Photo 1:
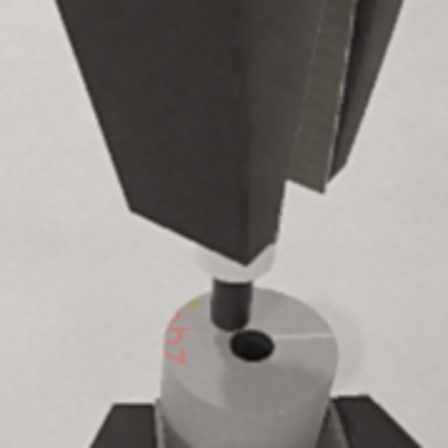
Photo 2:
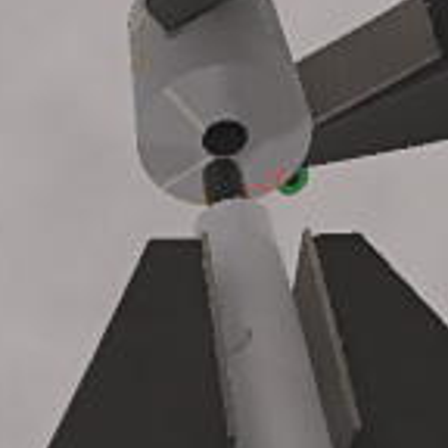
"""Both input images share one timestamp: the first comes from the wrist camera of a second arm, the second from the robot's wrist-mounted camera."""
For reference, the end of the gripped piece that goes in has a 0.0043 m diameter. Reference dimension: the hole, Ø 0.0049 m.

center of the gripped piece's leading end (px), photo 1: (230, 318)
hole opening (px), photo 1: (251, 345)
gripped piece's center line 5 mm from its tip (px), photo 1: (232, 282)
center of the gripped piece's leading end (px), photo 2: (221, 173)
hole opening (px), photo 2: (225, 138)
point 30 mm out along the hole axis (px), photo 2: (265, 349)
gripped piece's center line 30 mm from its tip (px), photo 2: (267, 397)
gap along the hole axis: 1.8 mm
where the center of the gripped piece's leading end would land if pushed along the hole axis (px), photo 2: (219, 162)
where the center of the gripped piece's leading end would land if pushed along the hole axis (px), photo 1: (228, 330)
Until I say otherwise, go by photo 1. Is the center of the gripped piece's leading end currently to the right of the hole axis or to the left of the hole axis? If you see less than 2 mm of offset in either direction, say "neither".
left
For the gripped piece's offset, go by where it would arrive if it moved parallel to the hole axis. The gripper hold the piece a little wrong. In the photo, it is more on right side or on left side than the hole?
Left side
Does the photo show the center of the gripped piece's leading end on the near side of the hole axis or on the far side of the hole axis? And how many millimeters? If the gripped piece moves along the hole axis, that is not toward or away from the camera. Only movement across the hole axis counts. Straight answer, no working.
far side, 1.7 mm
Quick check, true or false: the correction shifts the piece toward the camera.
True
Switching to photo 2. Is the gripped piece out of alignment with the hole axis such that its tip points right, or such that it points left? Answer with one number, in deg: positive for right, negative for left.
-1
